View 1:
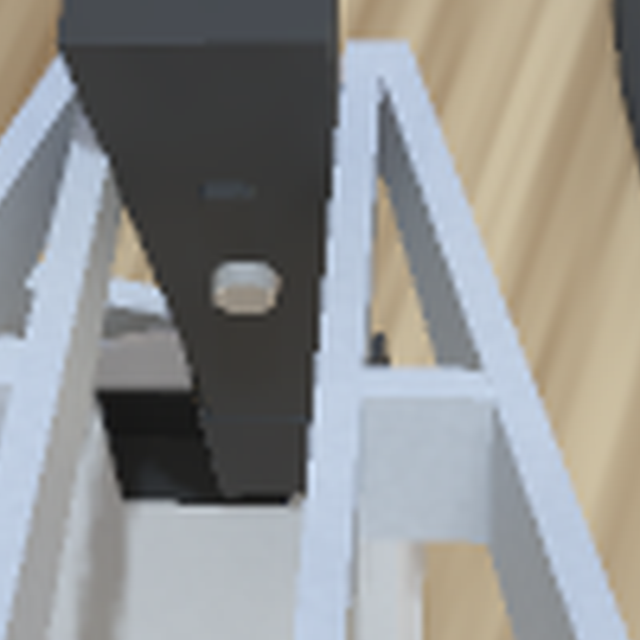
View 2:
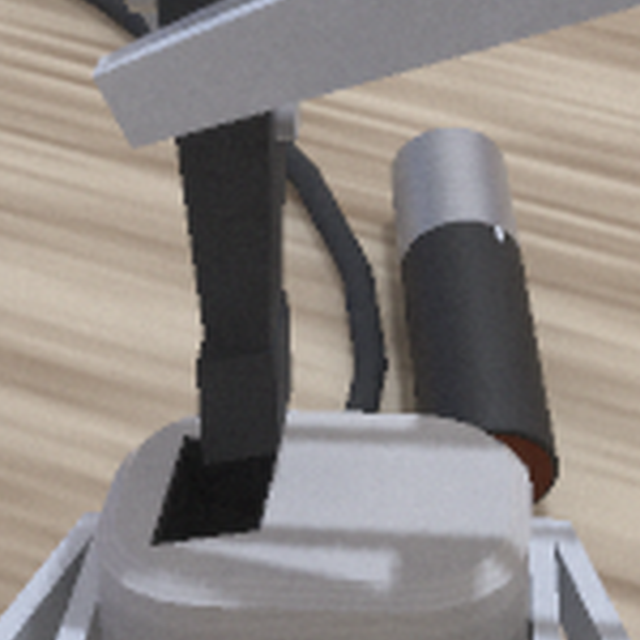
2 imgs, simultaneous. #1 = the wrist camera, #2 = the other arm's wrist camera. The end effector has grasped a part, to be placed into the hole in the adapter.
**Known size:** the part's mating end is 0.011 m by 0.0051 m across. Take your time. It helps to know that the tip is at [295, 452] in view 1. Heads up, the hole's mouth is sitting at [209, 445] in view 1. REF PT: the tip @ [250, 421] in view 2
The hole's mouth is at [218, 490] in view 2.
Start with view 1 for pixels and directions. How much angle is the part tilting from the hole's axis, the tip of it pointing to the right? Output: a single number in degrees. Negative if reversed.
3
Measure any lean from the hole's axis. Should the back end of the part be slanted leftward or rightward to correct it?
It should be slanted rightward.
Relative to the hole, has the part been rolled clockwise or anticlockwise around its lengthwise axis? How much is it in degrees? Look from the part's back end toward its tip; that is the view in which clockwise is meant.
0°
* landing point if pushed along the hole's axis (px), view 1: [297, 474]
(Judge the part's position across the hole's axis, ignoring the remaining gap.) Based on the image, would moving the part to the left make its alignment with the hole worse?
No
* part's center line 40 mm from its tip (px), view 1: [212, 38]
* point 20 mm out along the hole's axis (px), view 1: [185, 261]
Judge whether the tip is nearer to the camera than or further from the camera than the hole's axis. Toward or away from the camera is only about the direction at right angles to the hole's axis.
nearer
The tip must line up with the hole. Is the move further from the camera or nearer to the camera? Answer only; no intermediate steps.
further
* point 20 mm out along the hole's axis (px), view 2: [204, 229]
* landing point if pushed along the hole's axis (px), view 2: [252, 451]
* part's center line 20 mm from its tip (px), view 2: [235, 169]
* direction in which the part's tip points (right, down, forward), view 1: [0.07, 0.67, 0.74]
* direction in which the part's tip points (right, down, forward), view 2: [0.01, 0.86, 0.51]
